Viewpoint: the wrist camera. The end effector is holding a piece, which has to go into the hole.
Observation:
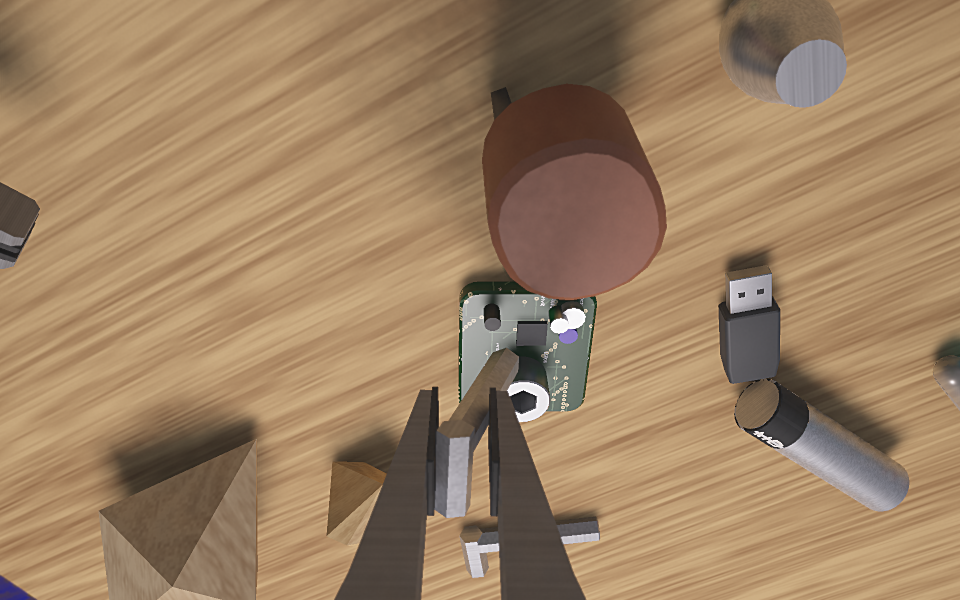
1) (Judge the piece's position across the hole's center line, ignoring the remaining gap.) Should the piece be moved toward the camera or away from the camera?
away from the camera

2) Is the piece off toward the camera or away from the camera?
toward the camera

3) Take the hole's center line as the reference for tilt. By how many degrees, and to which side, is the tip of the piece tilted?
16° to the right

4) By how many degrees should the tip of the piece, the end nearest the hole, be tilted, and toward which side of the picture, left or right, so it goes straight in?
16° to the left

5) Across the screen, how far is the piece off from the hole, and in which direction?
3 mm to the left

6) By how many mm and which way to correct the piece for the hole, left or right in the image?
3 mm right

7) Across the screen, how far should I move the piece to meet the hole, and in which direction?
3 mm to the right

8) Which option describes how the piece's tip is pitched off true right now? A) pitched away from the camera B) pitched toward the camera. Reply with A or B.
A

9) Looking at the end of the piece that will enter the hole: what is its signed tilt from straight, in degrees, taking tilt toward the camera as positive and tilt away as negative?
-17°
